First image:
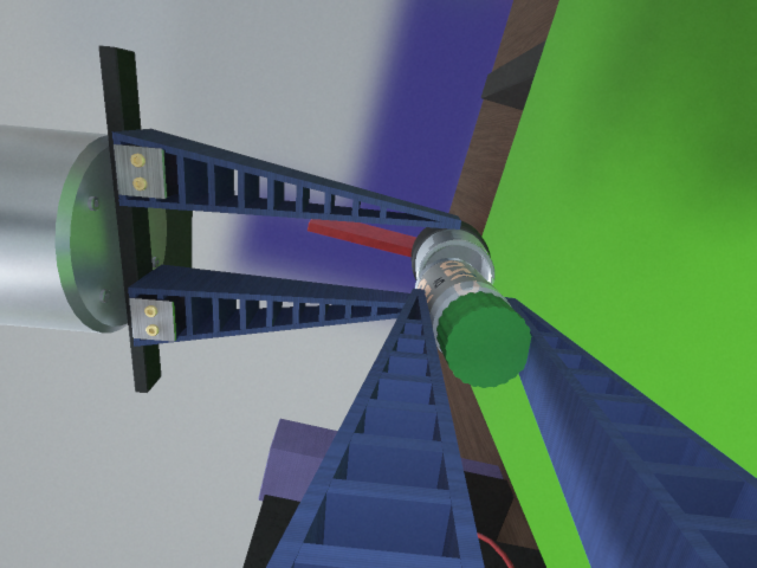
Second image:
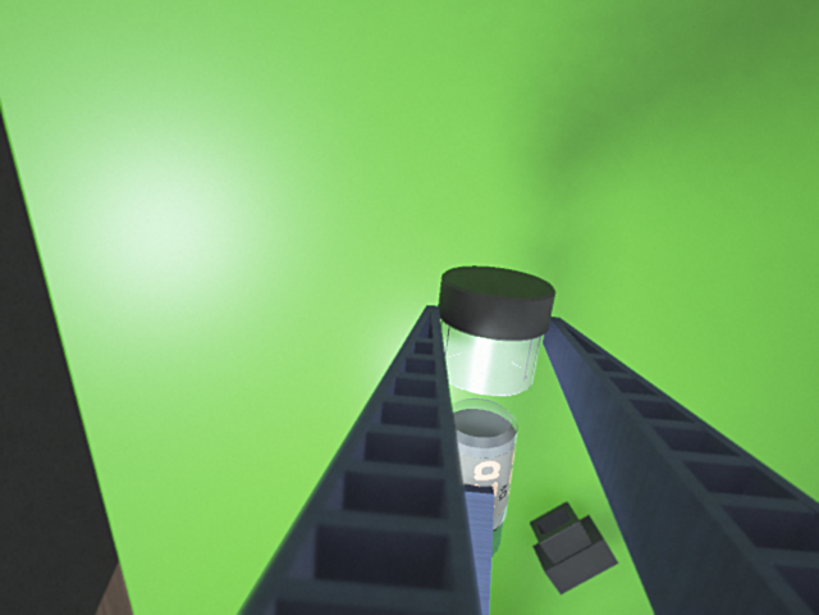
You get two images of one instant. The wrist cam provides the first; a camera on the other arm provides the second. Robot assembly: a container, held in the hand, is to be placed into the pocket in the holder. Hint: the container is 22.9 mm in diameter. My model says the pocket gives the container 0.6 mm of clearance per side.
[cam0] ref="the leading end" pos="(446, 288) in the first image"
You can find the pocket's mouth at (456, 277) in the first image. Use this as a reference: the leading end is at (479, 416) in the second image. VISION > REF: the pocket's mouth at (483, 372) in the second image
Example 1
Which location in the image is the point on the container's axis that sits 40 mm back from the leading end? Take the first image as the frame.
(478, 333)
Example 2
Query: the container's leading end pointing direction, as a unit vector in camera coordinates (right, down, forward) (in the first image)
[-0.07, -0.29, 0.96]
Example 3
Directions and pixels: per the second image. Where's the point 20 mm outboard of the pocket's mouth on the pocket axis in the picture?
(474, 430)
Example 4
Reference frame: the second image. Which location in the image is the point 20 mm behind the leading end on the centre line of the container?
(474, 468)
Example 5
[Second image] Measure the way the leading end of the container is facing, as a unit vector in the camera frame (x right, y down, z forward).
[0.02, -0.90, -0.43]
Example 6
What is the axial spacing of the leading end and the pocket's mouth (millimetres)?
12.4 mm
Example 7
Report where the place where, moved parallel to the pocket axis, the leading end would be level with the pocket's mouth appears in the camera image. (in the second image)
(485, 379)
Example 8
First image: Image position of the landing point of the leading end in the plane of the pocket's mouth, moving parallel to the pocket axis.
(443, 276)
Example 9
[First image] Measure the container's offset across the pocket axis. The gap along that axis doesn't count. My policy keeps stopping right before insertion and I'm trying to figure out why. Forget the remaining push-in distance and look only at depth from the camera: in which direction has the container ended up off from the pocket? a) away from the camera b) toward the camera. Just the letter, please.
b
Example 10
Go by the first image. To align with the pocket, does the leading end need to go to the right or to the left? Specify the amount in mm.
Right, 4.2 mm
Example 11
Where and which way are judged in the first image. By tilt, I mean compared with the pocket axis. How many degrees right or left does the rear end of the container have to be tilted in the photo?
7° left.
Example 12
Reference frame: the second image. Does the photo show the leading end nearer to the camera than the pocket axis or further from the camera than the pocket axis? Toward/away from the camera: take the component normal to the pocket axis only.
Nearer
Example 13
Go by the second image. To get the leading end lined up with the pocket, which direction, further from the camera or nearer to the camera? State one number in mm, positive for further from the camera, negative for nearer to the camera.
4.5
